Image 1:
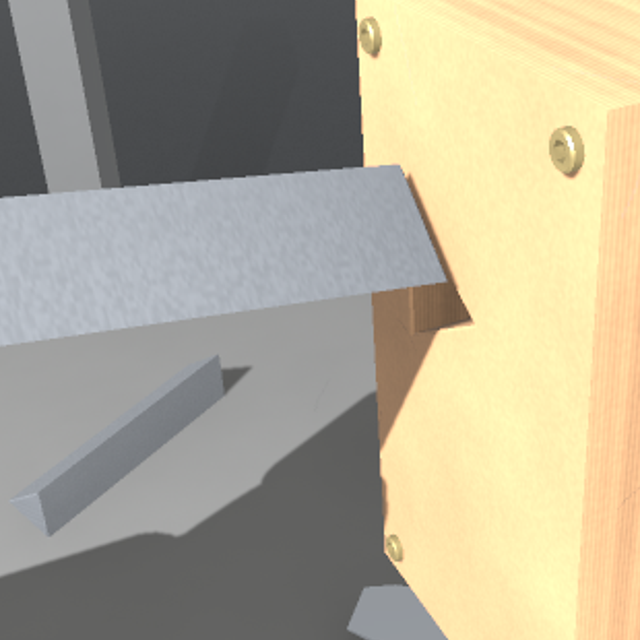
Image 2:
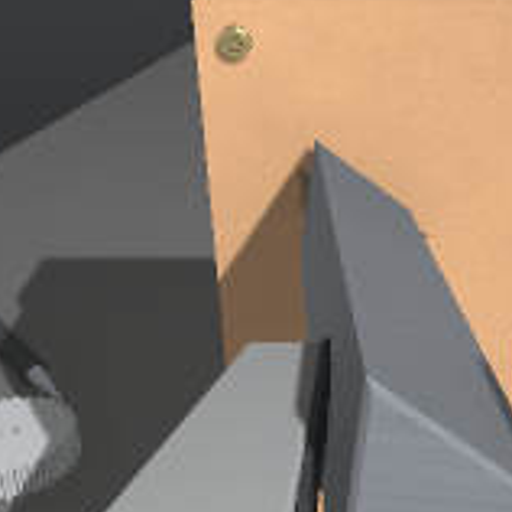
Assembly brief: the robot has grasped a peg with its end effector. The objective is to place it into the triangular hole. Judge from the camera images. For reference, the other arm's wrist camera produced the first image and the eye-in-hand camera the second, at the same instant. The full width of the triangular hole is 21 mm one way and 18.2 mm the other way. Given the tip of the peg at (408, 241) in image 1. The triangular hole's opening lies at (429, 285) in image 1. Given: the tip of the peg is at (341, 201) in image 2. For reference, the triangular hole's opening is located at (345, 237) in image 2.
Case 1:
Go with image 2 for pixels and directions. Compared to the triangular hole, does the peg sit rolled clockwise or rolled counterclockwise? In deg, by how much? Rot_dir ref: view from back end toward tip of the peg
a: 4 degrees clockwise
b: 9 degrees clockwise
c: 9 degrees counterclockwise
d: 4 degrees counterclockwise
b

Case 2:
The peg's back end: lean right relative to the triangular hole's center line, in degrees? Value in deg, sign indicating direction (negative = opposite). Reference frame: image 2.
6

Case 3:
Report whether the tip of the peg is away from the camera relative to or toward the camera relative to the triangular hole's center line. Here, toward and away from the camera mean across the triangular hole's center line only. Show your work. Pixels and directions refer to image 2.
Image 2: tip at (341, 201), triangular hole at (345, 237)
Image 1: tip at (408, 241), triangular hole at (429, 285)
Let g be the gap along the axis, d the offset away from image 2's camera, and s the offset to the right in image 2
s ≈ -1.4 mm
In image 2 it looks -5.0 mm out along the axis: 0.45 g + 0.89 d + 0.01 s = -5.0
In image 1 it looks 1.2 mm out along the axis: 0.92 g + 0.26 d - 0.3 s = 1.2
Solving: g = 2.8 mm, d = -7.0 mm
Answer: toward

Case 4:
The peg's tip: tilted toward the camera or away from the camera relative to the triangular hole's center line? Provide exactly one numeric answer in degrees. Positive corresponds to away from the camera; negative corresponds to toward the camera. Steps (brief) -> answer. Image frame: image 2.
Tip at (341, 201)
50 mm back along its center line: (372, 315)
If it were straight, that would be at (307, 405)
The difference has a component of 90.4 px toward the camera
At about 8.46 px/mm, that's 90.4 / 8.46 = 10.7 mm
Its back end leans asin(10.7 / 50) = 12° that way, so its tip points away from the camera
Answer: 12
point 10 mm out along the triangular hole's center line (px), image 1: (360, 304)
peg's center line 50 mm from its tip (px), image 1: (30, 287)
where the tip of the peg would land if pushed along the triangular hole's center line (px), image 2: (343, 193)
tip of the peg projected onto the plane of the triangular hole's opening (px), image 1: (427, 236)
